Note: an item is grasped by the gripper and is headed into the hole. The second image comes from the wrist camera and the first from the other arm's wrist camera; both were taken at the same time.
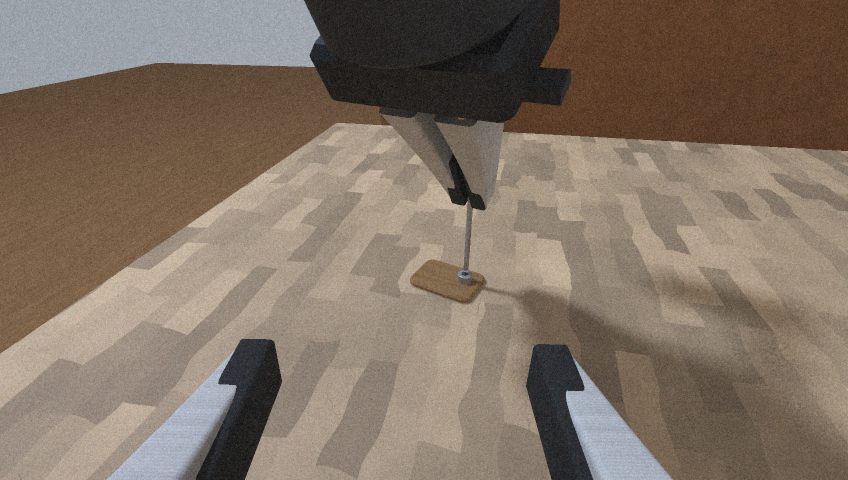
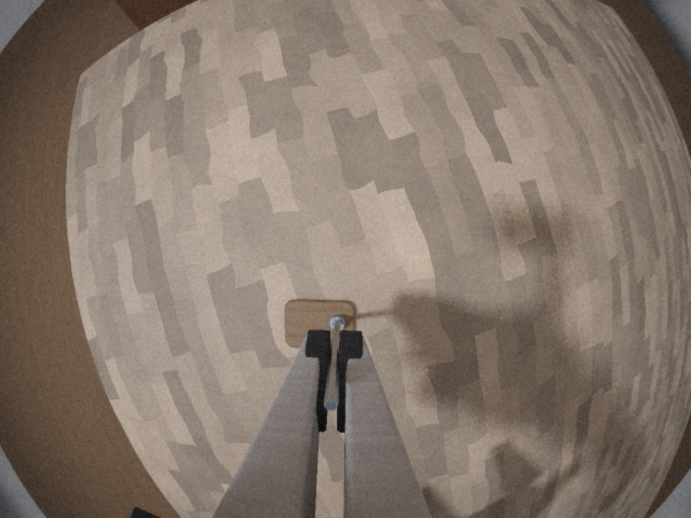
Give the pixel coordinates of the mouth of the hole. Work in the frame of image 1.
(465,273)
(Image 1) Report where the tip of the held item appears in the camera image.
(465,269)
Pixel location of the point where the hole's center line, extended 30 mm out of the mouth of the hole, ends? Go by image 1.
(467,227)
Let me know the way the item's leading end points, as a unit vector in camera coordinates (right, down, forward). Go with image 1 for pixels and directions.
[0.00, 0.86, 0.52]
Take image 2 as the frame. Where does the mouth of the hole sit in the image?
(337,324)
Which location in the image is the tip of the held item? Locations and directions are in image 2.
(336,323)
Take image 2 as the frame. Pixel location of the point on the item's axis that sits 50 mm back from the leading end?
(334,356)
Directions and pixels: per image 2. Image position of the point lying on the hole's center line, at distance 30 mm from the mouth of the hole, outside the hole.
(334,340)
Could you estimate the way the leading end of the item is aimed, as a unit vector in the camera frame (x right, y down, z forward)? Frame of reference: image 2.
[-0.01, 0.00, 1.00]
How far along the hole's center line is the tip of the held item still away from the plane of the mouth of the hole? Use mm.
2 mm
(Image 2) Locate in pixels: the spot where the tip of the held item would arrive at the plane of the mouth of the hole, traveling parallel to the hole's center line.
(336,322)
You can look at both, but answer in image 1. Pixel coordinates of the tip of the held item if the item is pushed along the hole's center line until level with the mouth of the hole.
(465,272)
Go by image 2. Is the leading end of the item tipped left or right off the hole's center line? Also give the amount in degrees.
Left, 1 degree
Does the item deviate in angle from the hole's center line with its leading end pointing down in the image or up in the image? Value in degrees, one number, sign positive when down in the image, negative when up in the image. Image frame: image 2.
0
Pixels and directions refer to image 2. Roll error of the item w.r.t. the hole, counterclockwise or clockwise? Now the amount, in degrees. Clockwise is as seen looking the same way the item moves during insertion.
Hard to tell from this view: probably between 23 degrees clockwise and 19 degrees counterclockwise. A closer look or another angle would help.
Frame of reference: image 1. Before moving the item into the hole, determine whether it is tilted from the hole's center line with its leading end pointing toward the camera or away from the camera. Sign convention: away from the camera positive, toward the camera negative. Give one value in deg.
1
